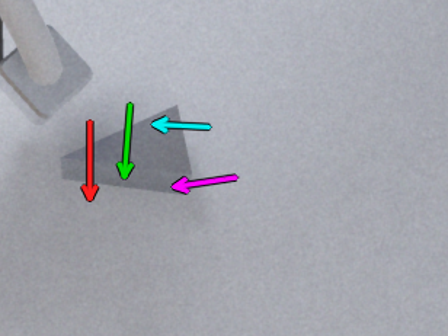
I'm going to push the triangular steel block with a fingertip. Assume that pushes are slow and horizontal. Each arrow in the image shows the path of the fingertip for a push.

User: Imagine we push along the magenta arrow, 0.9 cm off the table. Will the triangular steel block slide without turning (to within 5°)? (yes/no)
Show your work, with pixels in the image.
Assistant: The push goes from (235, 177) to (174, 186).
In the image, it goes mostly left.
The center of mass is at (141, 156). Projected to the push's height, it's at (140, 162).
The push's line passes below the center of mass.
Pushing left, below the center of mass, turns it clockwise.
Answer: no
